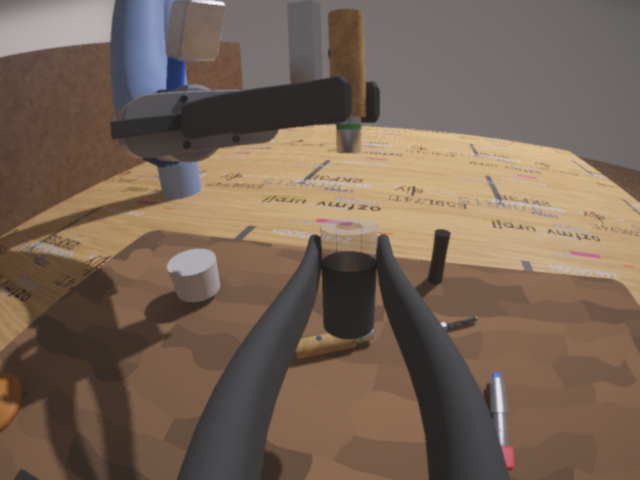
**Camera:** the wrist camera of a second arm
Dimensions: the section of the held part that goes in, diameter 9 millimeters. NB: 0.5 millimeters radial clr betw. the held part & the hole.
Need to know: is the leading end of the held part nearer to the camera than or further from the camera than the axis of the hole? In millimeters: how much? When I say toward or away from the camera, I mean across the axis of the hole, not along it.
0 mm
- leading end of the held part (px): (348, 152)
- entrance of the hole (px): (349, 225)
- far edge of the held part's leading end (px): (348, 151)
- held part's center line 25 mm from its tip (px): (347, 83)
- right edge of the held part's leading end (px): (360, 152)
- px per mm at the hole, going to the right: 2.7
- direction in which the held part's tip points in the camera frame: [0.03, 0.95, 0.32]
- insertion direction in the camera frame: [0.03, 0.94, 0.33]
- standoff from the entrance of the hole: 27 mm
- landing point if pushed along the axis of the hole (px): (349, 225)
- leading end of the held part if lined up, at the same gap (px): (348, 152)
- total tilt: 0 degrees
